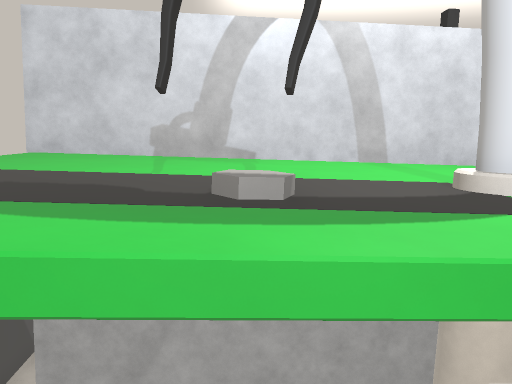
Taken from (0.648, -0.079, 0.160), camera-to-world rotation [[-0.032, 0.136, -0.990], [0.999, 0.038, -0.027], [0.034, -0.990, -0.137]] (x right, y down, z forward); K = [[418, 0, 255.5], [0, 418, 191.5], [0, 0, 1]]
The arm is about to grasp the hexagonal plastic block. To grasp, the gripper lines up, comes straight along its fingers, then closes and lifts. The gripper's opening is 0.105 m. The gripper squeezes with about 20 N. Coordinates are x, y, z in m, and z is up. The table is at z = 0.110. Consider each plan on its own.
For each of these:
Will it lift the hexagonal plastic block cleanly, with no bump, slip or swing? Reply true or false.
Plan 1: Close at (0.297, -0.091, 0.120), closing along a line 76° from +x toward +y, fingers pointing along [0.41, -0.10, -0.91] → true
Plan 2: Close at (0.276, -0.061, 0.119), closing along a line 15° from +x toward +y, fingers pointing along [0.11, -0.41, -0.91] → false
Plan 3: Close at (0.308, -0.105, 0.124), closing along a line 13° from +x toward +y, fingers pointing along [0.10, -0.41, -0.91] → true
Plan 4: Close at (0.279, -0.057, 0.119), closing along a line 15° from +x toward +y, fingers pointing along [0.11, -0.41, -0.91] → false
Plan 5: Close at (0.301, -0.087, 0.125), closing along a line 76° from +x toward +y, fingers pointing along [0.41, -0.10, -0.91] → true
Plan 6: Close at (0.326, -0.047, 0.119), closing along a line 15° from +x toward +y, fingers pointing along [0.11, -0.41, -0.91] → false
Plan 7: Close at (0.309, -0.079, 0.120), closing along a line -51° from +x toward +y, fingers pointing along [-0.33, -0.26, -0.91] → true
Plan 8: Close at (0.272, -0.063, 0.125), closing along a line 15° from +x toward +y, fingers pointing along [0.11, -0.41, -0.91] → false
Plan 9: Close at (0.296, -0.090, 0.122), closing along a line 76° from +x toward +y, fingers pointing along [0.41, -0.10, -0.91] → true
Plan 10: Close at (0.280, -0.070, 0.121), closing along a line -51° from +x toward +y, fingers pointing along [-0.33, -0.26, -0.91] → false
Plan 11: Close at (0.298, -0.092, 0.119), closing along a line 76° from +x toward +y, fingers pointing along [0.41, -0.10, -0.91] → true
